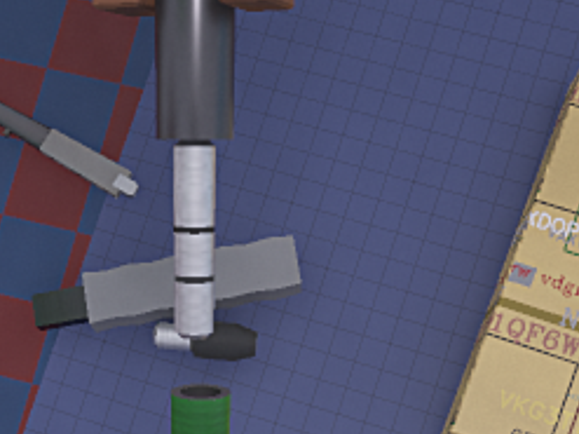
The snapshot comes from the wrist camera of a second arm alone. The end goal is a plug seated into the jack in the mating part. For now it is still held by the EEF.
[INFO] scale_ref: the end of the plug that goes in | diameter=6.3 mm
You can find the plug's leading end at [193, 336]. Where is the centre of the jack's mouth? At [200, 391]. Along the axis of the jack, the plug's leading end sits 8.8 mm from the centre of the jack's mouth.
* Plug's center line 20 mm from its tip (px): [194, 208]
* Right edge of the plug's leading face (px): [207, 336]
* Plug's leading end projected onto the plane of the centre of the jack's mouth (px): [193, 388]
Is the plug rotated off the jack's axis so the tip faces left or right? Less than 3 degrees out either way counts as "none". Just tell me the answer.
none
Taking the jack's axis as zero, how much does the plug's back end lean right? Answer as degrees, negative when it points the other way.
0
